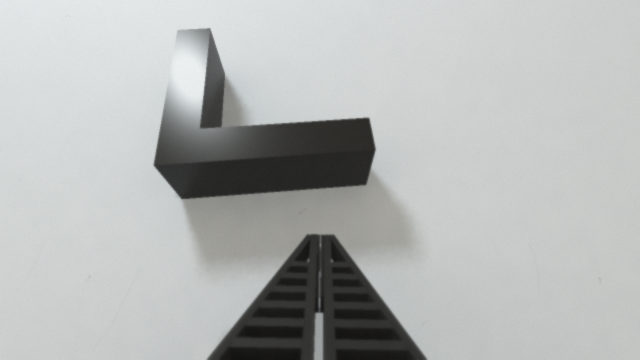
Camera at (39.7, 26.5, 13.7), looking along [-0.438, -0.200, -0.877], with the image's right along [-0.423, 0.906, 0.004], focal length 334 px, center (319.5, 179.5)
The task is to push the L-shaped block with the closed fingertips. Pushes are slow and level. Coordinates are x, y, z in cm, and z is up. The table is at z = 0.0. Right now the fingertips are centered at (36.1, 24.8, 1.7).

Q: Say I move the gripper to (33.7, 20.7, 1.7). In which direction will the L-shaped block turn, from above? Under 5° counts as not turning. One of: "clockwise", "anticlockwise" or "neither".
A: neither

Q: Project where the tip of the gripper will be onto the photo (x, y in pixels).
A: (256, 154)

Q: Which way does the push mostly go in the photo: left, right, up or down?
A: up

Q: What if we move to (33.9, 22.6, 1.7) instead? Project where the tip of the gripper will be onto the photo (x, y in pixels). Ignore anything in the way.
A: (294, 174)
